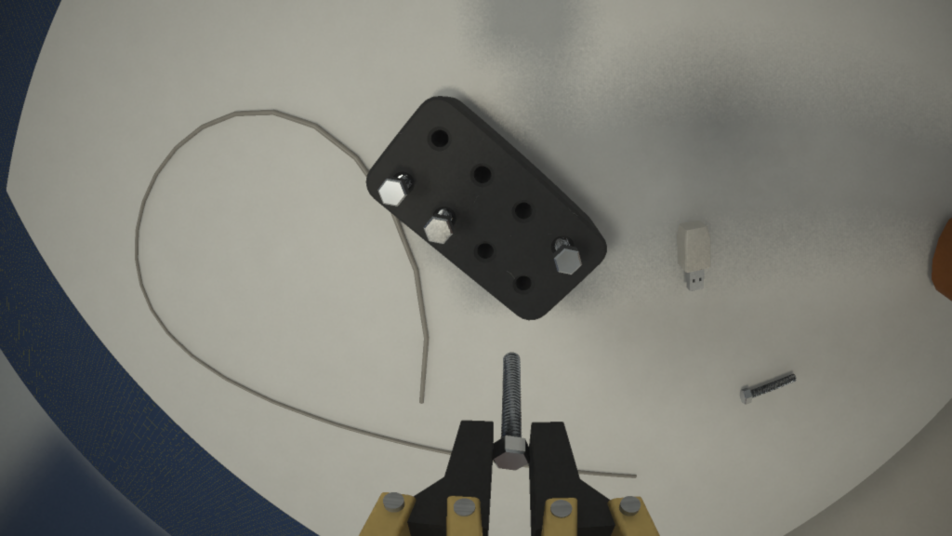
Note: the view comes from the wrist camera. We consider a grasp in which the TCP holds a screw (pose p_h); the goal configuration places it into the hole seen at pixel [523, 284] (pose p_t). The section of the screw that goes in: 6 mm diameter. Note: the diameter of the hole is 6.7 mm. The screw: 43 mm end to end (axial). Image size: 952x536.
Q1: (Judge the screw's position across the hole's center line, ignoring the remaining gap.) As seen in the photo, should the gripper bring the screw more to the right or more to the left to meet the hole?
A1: It should bring it more to the right.

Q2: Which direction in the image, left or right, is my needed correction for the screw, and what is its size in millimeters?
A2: Right, 5.8 mm

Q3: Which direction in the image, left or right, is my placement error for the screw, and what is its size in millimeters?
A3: Left, 5.8 mm

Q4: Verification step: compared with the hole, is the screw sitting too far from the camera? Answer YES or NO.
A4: YES

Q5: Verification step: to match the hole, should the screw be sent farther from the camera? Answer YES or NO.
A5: NO

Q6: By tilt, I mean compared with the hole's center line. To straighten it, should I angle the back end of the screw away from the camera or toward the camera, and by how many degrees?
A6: Toward the camera, 5 degrees

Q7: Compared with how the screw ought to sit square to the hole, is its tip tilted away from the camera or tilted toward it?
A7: Toward it

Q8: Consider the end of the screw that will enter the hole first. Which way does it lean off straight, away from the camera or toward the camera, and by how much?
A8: Toward the camera, 5°
